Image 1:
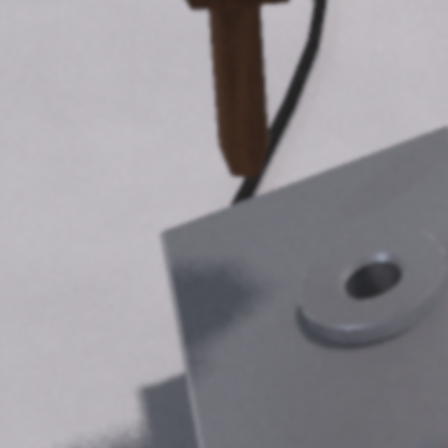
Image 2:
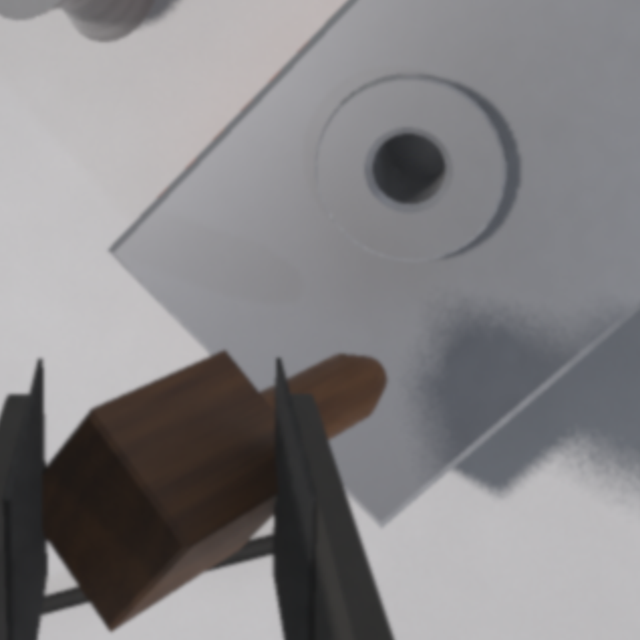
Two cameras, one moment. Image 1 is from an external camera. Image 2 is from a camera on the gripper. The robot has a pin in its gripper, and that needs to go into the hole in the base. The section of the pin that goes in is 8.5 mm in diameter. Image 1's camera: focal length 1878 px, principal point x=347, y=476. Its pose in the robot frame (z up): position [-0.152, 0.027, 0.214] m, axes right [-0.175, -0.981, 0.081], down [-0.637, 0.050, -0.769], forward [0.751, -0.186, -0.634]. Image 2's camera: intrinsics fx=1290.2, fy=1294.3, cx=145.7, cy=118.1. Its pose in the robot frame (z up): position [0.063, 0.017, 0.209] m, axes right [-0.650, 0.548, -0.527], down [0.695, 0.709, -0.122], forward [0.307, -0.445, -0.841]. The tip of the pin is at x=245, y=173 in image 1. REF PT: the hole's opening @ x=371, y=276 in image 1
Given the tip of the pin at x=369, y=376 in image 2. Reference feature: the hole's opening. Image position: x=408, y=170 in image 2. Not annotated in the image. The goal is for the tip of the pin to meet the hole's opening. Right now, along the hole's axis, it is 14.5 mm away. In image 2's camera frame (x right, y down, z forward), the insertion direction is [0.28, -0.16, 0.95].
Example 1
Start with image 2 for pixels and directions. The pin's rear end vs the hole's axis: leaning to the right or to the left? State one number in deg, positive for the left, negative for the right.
+22
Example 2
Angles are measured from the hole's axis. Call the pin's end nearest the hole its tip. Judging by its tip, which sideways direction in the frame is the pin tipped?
Right
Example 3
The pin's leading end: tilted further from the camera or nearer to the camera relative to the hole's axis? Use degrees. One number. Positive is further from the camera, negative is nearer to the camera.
-8
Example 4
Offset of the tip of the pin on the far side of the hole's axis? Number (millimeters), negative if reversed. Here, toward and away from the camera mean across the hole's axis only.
+23.3
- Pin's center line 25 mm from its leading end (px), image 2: x=254, y=438
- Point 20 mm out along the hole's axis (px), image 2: x=393, y=203
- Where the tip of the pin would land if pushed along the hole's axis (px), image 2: x=381, y=339
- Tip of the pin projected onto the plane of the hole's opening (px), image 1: x=274, y=241
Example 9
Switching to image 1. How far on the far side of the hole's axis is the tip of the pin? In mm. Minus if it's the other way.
+19.9
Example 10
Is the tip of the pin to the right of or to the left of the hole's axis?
Left
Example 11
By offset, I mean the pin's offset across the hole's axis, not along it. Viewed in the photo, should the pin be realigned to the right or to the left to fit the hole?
Right
